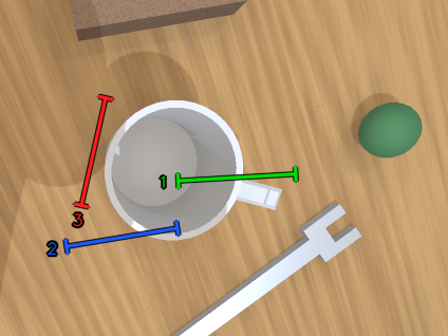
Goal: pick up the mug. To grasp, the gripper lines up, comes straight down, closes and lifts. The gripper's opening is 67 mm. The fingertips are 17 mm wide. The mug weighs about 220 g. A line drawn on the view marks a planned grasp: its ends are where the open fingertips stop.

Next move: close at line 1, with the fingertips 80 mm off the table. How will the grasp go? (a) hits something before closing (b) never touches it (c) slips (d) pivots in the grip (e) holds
e
